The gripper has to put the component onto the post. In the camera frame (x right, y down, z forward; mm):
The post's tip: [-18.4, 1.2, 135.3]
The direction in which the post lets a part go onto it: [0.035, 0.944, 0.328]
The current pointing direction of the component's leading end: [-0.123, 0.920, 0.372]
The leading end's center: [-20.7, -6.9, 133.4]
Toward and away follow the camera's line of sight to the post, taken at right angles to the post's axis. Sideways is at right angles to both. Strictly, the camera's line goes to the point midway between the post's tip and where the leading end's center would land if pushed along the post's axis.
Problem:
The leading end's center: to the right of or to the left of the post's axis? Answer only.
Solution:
left
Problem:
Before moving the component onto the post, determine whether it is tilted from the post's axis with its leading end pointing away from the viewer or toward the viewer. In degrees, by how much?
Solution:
away, 4°
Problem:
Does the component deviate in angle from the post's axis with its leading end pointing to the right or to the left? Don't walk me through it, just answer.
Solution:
left
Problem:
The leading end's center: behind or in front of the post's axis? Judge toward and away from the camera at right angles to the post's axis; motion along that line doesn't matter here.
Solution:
behind
